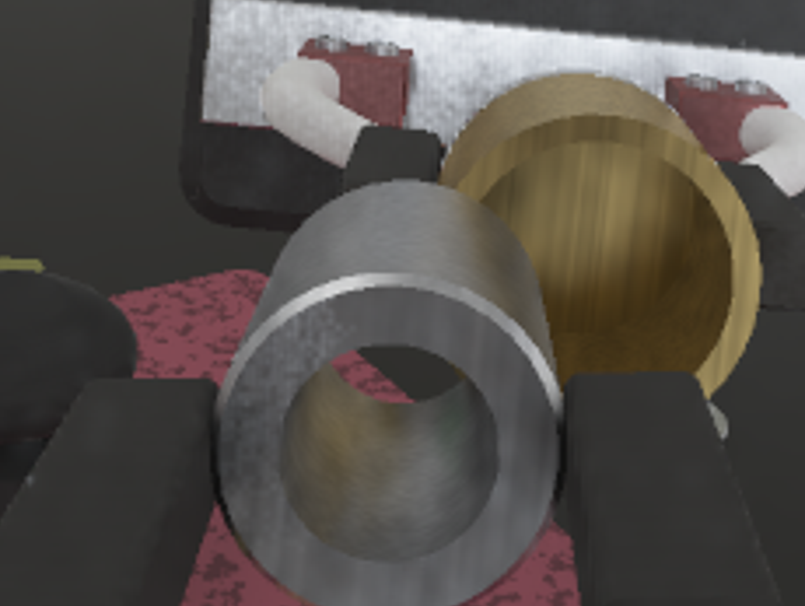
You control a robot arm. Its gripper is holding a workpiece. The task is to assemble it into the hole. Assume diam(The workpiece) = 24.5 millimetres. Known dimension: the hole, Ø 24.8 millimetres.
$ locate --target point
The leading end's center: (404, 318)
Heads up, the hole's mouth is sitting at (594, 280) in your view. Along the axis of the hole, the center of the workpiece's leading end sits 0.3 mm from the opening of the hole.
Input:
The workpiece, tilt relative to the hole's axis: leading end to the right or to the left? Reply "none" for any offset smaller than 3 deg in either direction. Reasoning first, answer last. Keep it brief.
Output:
Leading end at (404, 318)
30 mm back along its center line: (389, 446)
If it were straight, that would be at (385, 451)
The difference has a component of 4.8 px to the right
At about 14.58 px/mm, that's 4.8 / 14.58 = 0.3 mm
Its tail end leans asin(0.3 / 30) = 1° that way, so its leading end points to the left
Final answer: none
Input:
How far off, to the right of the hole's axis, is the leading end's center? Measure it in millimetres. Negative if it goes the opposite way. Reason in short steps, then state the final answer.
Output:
Leading end at (404, 318), hole at (594, 280)
Gap along the axis ≈ 0.3 mm
Pushed straight in, it lands at (404, 317)
Its miss has a component of 192.1 px to the left
Scale that way ≈ 11.34 px/mm
Offset = 192.1 / 11.34 = 16.9 mm
Final answer: -16.9
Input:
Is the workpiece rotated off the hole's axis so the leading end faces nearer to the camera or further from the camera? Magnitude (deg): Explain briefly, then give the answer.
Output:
Leading end at (404, 318)
30 mm back along its center line: (389, 446)
If it were straight, that would be at (385, 451)
The difference has a component of 5.0 px nearer to the camera
At about 14.25 px/mm, that's 5.0 / 14.25 = 0.4 mm
Its tail end leans asin(0.4 / 30) = 1° that way, so its leading end points further from the camera
Final answer: Further, 1 deg
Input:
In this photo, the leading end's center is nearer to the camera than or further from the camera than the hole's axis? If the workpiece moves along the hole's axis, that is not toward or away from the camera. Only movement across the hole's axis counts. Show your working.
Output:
Leading end at (404, 318), hole at (594, 280)
Gap along the axis ≈ 0.3 mm
Pushed straight in, it lands at (404, 317)
Its miss has a component of 25.0 px further from the camera
Scale that way ≈ 11.16 px/mm
Offset = 25.0 / 11.16 = 2.2 mm
Final answer: Further
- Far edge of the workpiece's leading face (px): (413, 455)
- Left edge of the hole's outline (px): (454, 289)
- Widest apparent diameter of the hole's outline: 280 px
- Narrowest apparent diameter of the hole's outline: 273 px
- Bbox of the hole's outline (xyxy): [454, 141, 733, 416]
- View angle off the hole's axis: 16 deg
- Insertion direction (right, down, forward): [-0.02, -0.06, 1.00]
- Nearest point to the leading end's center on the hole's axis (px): (594, 281)
